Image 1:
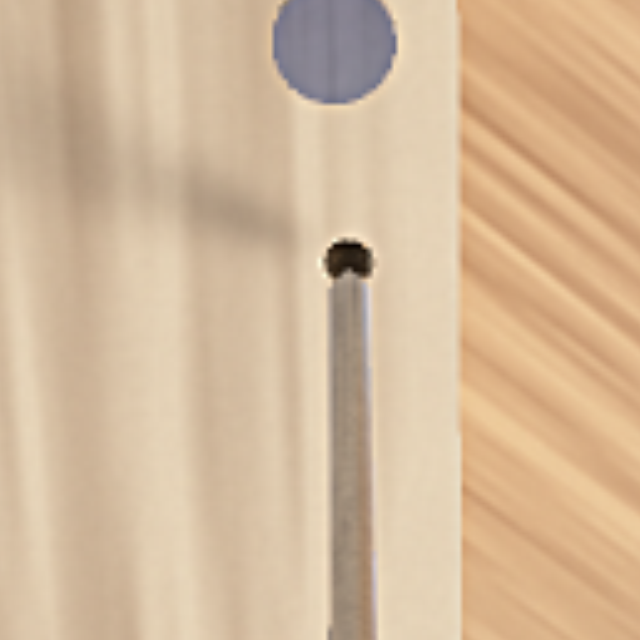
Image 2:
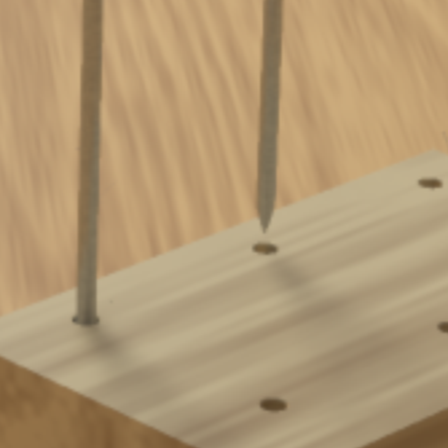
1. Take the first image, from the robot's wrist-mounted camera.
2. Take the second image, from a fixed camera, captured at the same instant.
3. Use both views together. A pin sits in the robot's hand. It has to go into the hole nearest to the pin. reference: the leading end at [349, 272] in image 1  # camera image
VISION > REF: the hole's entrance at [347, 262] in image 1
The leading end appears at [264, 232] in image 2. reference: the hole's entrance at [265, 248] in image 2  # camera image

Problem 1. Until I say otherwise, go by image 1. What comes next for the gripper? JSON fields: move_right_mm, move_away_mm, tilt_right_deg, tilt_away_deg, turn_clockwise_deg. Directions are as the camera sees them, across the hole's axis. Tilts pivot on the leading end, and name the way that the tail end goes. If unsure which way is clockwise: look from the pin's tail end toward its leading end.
{"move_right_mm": -0.1, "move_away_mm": 0.1, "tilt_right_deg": 0, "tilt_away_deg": 0, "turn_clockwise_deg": 0}
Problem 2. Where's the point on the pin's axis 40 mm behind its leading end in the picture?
[352, 568]
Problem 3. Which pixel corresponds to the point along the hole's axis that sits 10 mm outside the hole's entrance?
[347, 323]
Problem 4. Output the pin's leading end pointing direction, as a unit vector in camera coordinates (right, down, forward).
[0.00, -0.47, 0.88]
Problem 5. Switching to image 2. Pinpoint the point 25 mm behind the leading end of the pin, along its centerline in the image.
[272, 24]
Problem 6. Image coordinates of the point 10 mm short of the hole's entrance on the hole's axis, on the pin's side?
[268, 166]
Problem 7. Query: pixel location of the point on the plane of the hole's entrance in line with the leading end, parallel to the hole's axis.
[263, 248]
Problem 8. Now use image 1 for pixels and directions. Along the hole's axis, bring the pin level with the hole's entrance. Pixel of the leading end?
[349, 261]
